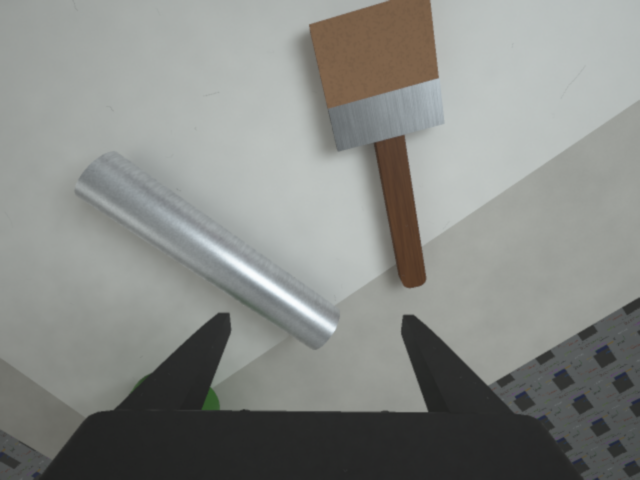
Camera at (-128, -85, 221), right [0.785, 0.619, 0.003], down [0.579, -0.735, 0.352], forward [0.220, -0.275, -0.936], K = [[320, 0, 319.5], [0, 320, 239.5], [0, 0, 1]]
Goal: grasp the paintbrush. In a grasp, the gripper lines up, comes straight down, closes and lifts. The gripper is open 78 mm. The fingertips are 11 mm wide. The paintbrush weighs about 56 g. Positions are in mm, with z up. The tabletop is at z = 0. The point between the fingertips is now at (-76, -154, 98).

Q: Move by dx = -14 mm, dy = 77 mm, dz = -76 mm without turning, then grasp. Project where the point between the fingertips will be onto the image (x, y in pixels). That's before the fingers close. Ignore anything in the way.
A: (377, 149)

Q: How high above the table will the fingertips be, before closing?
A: 22 mm

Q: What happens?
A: The fingers miss it, and close on air.

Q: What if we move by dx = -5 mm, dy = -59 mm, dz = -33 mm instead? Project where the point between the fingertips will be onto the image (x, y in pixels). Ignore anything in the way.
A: (249, 351)

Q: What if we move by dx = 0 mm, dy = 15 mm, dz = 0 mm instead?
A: (337, 299)

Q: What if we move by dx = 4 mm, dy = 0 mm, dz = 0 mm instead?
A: (323, 327)

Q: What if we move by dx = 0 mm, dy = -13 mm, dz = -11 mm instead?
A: (300, 327)

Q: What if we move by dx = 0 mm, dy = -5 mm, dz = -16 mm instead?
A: (310, 310)

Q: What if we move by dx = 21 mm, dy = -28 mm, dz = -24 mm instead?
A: (315, 350)

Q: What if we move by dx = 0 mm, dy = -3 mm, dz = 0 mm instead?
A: (312, 326)

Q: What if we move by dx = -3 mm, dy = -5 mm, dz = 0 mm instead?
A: (304, 326)
